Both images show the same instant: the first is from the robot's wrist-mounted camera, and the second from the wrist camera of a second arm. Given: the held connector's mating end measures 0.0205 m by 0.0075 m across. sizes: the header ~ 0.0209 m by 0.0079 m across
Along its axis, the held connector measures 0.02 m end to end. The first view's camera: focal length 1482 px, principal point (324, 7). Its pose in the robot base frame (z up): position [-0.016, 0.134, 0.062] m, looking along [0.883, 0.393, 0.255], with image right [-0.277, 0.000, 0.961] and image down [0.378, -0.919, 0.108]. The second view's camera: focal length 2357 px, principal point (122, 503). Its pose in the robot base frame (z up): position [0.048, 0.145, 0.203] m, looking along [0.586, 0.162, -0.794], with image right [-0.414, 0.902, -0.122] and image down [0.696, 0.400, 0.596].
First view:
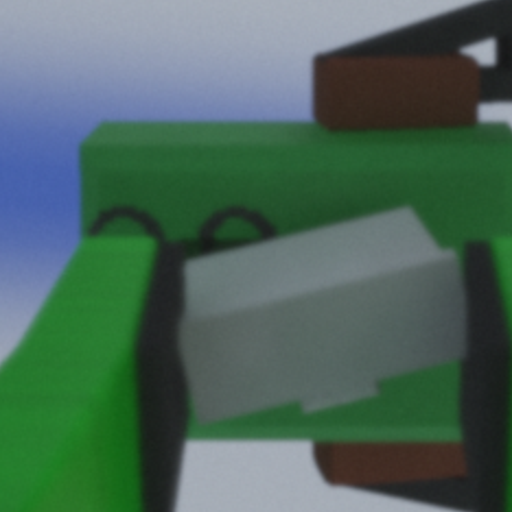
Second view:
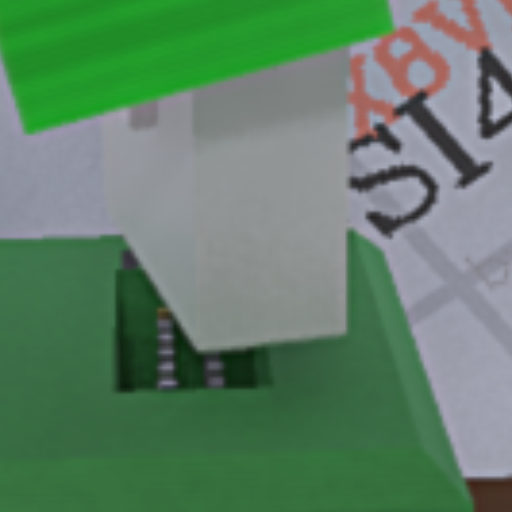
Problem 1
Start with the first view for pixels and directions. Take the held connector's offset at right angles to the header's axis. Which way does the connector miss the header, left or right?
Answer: right
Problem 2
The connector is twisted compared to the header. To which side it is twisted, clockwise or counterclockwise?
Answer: Counterclockwise
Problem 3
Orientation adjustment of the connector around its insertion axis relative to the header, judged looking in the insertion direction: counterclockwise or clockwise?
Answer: clockwise
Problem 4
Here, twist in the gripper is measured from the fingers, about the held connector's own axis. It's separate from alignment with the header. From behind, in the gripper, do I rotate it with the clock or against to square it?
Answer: with
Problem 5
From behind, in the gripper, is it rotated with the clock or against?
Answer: against
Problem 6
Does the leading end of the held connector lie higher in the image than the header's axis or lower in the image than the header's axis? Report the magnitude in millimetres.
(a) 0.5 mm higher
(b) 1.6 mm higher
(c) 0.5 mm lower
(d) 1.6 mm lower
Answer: b
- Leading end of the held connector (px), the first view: (307, 273)
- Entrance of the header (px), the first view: (293, 281)
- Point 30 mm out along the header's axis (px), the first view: (285, 390)
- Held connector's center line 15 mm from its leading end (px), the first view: (322, 320)
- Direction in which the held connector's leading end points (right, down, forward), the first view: [-0.09, -0.07, 0.99]
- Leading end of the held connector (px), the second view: (217, 271)
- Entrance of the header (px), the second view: (188, 324)
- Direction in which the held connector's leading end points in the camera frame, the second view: [0.03, 0.89, 0.46]
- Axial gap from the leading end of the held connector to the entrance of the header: 3.3 mm
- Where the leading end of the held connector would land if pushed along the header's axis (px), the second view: (219, 330)
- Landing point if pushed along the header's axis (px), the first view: (307, 264)
